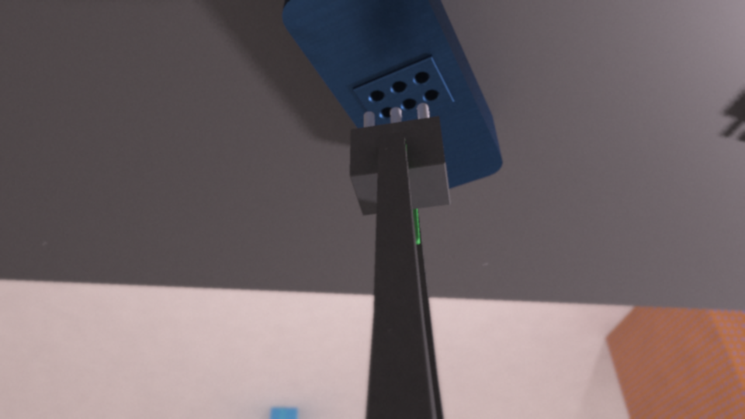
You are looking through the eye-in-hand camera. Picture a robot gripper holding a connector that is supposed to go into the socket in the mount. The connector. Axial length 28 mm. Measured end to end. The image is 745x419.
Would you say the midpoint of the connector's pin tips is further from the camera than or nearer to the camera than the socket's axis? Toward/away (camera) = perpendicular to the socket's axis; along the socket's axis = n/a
Nearer
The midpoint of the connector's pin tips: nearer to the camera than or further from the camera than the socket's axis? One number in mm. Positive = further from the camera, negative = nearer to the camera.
-5
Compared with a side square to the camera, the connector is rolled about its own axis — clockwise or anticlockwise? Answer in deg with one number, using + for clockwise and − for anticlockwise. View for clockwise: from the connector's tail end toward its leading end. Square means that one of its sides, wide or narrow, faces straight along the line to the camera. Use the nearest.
-6
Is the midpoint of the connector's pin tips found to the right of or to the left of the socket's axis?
Left
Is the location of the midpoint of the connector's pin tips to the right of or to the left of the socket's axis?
Left
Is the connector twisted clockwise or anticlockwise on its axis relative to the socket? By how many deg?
16 degrees clockwise
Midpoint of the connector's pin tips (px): [397, 121]
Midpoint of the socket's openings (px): [404, 96]
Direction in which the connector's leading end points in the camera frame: [-0.01, -0.77, 0.64]
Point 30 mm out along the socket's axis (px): [408, 162]
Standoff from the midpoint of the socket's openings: 18 mm
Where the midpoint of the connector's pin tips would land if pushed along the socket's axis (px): [395, 84]
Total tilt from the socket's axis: 0 degrees
